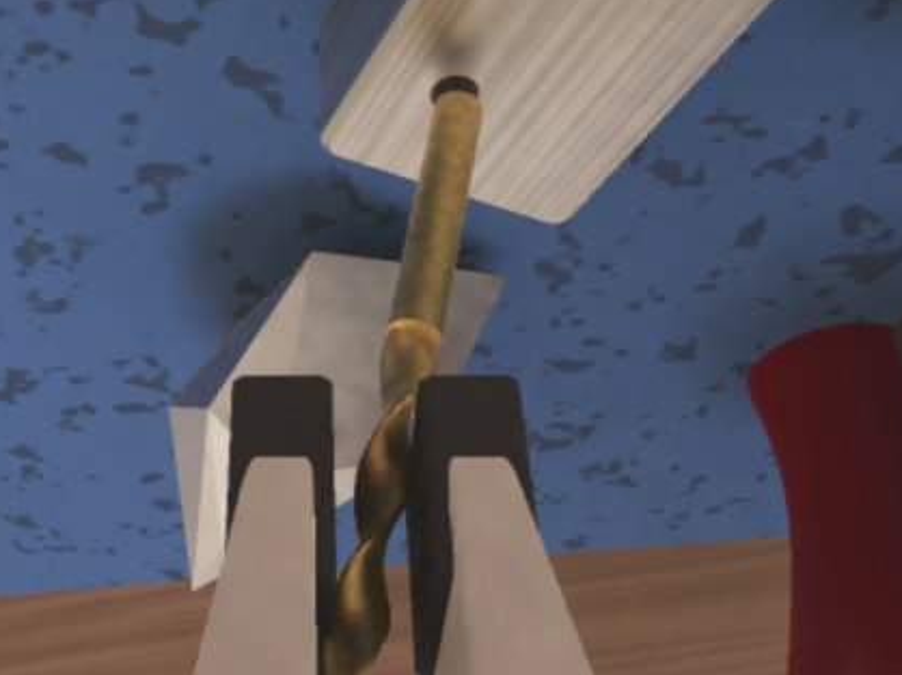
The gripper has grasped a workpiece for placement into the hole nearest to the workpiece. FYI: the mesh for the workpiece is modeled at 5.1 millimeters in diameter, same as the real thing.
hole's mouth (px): [454, 93]
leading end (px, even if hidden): [459, 106]
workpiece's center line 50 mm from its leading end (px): [378, 519]
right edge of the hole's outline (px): [479, 90]
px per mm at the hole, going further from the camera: 6.9
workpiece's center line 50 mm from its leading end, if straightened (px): [501, 536]
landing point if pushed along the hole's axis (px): [456, 81]

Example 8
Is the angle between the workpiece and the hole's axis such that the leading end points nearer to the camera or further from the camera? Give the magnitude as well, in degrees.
further, 3°

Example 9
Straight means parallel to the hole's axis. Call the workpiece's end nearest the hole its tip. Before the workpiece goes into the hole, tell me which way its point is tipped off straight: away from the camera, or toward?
Away

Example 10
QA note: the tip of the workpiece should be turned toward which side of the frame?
Left

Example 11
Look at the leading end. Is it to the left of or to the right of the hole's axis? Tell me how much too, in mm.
right, 0.3 mm

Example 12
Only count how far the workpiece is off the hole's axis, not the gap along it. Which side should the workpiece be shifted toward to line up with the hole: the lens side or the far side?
the far side

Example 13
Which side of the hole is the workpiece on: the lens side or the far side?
the lens side
